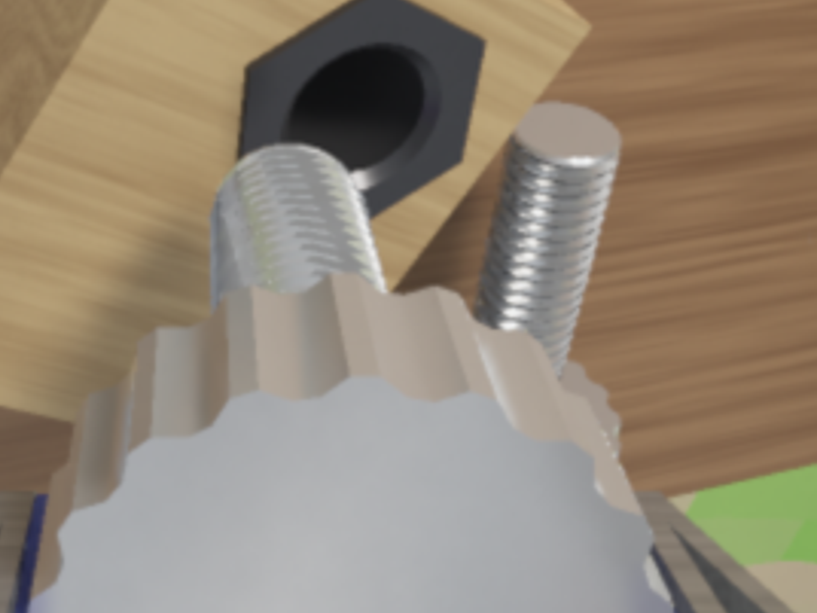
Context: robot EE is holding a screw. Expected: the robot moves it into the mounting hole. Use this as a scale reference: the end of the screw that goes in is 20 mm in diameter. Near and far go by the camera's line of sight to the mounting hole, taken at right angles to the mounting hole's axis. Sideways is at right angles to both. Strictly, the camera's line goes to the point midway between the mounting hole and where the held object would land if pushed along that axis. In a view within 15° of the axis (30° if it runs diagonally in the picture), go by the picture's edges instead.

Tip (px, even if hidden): (286, 213)
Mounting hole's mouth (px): (362, 120)
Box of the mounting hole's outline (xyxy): [292, 54, 430, 182]
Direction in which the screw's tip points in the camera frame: [0.00, -0.38, 0.93]
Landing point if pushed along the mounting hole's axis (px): (250, 156)

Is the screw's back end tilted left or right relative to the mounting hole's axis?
Left

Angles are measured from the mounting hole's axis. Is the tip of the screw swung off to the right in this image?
Yes.

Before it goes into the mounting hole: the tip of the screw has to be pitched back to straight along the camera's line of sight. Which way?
Toward the lens

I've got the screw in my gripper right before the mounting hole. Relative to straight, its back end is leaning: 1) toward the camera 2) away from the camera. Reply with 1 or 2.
1

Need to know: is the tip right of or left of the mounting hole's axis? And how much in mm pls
Left, 15.2 mm

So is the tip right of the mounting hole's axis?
No
